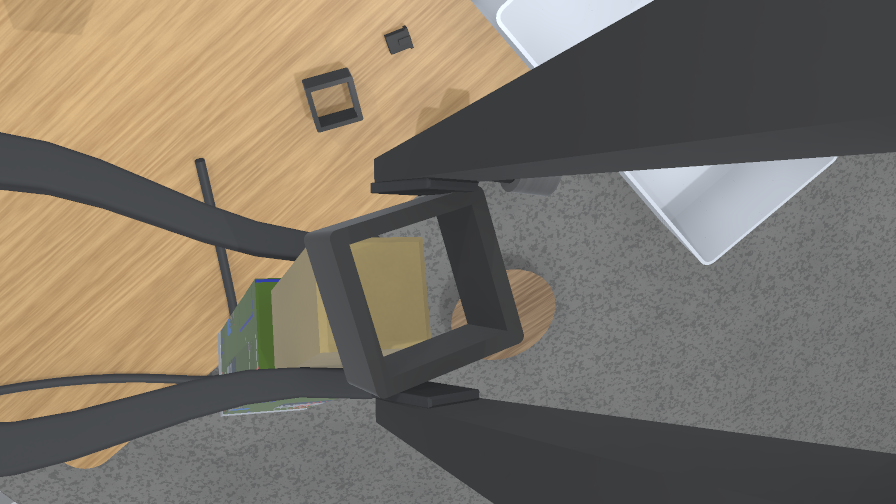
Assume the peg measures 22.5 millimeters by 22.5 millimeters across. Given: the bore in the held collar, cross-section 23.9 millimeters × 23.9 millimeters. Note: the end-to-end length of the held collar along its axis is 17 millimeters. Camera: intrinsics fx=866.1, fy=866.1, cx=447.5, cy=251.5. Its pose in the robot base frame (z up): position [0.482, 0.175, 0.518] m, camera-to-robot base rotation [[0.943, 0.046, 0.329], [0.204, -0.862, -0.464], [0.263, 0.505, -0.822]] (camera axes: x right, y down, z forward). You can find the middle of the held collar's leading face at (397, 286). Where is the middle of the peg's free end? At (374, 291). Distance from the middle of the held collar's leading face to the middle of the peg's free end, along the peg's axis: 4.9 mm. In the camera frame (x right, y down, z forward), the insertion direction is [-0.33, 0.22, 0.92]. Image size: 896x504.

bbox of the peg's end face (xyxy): [322, 241, 427, 344]
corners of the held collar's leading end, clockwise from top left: (301, 234), (443, 189), (484, 333), (348, 387)
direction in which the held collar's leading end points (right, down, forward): [-0.41, 0.00, 0.91]
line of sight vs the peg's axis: 18°
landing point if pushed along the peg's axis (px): (390, 290)
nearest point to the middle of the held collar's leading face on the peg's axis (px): (381, 287)
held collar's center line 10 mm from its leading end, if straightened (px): (412, 276)

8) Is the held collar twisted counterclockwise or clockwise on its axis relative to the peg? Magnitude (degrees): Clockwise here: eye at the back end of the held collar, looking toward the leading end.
counterclockwise, 17°

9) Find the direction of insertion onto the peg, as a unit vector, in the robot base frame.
[0.00, -0.68, -0.73]

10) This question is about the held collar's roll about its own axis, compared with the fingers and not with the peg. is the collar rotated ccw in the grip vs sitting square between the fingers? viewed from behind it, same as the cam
yes

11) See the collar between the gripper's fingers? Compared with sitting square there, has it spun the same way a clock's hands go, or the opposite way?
It has spun the opposite way to a clock's hands, by 17°.

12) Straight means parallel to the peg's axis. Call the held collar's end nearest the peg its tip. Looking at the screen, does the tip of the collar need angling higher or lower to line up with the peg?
Lower

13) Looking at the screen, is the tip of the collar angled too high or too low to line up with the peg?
Too high

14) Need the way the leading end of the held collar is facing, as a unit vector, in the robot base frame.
[-0.09, -0.51, -0.86]

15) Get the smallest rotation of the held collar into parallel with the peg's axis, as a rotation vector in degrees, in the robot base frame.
[-12, -4, 4]
